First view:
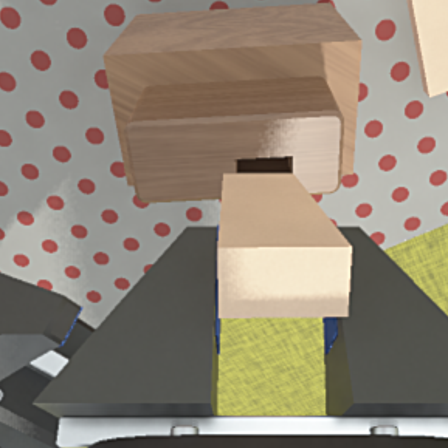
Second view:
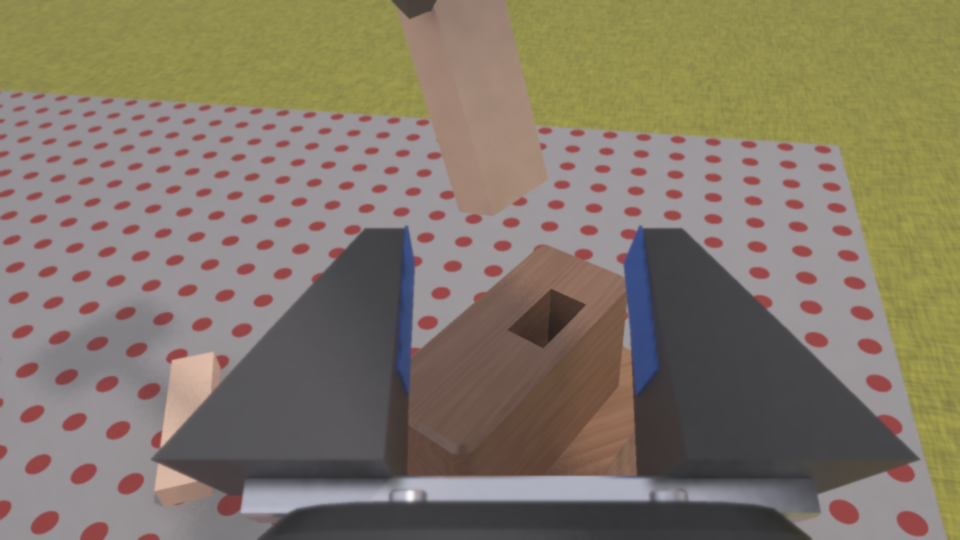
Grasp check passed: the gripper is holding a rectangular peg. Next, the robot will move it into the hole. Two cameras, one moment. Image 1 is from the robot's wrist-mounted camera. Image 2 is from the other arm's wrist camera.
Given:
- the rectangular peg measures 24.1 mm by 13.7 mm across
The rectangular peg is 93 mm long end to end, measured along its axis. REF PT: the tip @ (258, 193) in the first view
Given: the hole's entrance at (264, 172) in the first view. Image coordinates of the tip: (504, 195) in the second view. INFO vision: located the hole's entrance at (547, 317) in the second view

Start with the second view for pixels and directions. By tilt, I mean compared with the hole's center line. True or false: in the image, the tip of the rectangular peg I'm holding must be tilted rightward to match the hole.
False
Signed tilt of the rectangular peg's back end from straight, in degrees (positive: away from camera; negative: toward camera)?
+11.8°
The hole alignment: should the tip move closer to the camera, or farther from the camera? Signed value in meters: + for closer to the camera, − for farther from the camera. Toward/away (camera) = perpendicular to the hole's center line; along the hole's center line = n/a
0.0047
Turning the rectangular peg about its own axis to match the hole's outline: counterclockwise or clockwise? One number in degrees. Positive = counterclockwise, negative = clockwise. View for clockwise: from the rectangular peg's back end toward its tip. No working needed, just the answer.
3.2
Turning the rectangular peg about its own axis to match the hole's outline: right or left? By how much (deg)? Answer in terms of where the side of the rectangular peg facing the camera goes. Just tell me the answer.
right, 3.2°
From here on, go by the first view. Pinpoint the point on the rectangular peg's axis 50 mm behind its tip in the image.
(268, 227)
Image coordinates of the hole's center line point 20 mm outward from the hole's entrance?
(266, 194)
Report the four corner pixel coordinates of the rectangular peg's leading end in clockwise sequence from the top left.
(223, 174), (293, 173), (292, 212), (223, 213)
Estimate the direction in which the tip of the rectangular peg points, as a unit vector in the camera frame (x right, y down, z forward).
[-0.02, -0.29, 0.96]
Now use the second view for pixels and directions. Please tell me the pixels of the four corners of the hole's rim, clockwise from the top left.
(506, 329), (551, 288), (586, 304), (543, 348)
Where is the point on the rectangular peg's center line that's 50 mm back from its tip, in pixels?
(455, 17)
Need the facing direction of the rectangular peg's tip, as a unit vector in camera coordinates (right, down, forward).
[0.26, 0.86, 0.43]
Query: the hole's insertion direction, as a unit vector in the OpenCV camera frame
[0.06, 0.78, 0.63]
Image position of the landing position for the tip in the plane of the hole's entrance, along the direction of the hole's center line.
(508, 307)
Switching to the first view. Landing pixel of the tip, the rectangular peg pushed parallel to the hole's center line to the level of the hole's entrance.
(254, 145)
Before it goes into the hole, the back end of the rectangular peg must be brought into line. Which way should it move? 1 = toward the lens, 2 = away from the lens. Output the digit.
2
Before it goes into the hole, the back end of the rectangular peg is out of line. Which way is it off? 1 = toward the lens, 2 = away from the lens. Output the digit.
1
